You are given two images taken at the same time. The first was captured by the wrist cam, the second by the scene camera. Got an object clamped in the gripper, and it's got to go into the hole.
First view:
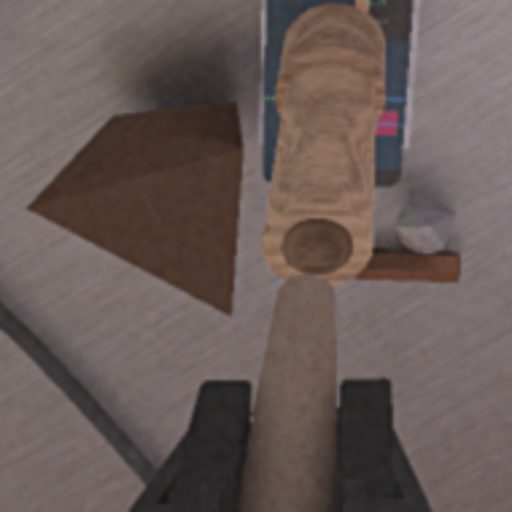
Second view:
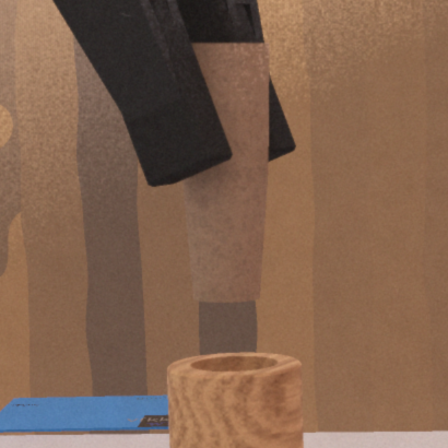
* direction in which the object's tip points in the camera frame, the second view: [0.00, 0.99, 0.12]
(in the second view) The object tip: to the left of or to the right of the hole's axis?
left
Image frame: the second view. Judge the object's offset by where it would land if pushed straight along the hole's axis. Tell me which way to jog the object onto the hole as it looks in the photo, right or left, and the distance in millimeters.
Right, 1 millimeter
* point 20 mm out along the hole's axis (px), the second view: x=230, y=223
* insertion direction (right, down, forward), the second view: [0.02, 0.99, 0.12]
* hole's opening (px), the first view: x=317, y=246
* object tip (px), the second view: x=226, y=297
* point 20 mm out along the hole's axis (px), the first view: x=307, y=361
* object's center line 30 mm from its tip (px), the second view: x=223, y=84
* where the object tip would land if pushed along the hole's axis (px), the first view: x=310, y=245
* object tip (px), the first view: x=306, y=296
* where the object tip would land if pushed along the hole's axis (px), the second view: x=228, y=364
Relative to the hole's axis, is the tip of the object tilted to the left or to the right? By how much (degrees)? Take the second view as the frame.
left, 1 degree
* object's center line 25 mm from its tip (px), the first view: x=290, y=468
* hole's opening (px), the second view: x=234, y=363
